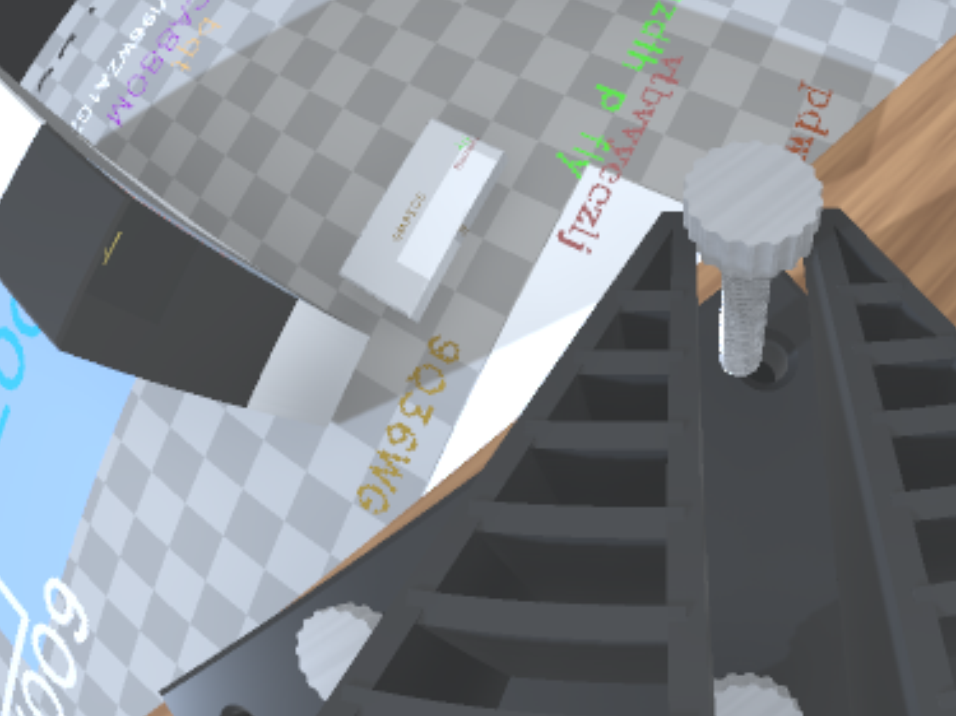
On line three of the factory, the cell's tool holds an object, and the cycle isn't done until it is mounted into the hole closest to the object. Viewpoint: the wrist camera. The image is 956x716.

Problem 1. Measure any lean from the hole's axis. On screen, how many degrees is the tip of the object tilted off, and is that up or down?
19°, down
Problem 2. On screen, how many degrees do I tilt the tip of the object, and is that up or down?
19°, up
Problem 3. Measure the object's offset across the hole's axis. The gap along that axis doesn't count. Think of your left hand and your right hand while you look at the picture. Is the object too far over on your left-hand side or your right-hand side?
It's too far over on the left-hand side.
